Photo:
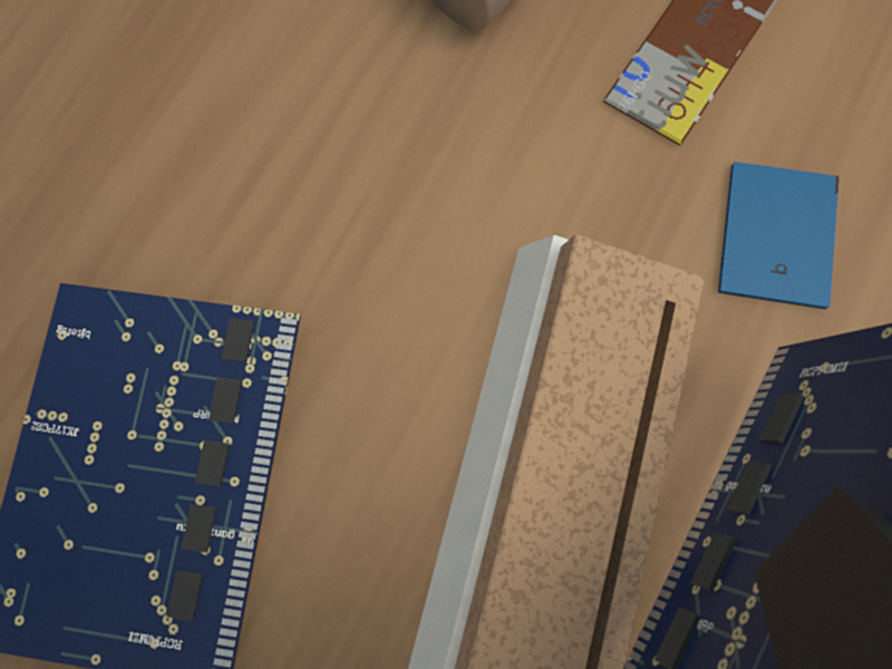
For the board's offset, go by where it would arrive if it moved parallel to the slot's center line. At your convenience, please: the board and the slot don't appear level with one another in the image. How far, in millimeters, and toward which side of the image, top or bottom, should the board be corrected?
Toward the top, 3.6 mm

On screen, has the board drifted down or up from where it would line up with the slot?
Down

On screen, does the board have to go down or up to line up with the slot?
Up

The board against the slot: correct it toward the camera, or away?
toward the camera

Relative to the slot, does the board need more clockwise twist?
No.

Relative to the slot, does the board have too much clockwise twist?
Yes.
